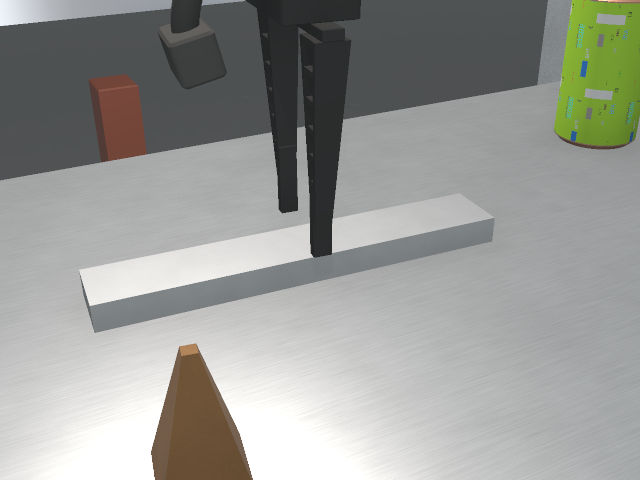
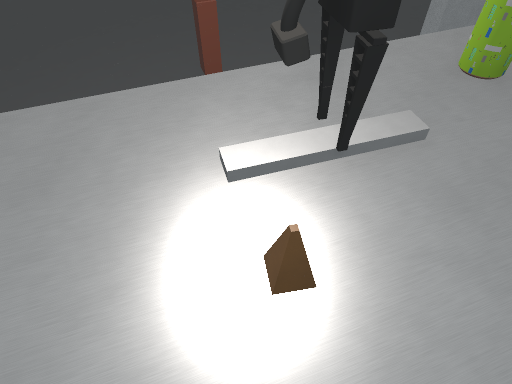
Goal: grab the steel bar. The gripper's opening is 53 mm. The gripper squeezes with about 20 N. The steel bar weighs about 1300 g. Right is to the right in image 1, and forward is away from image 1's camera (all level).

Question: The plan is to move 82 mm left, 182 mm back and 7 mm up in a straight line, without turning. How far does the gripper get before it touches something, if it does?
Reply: About 139 mm
